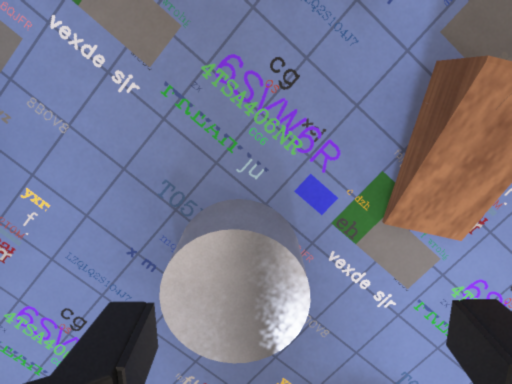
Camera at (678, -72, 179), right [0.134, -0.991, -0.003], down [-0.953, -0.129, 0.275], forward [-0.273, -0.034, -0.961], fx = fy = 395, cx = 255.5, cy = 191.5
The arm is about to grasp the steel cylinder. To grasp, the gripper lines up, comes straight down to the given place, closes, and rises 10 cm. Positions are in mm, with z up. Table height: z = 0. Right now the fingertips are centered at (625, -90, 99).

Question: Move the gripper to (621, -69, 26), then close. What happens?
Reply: It slips out as the fingers close.

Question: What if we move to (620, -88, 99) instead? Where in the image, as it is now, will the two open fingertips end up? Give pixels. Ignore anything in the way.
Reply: (148, 338) and (436, 336)

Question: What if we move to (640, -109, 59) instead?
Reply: (251, 215) and (462, 213)
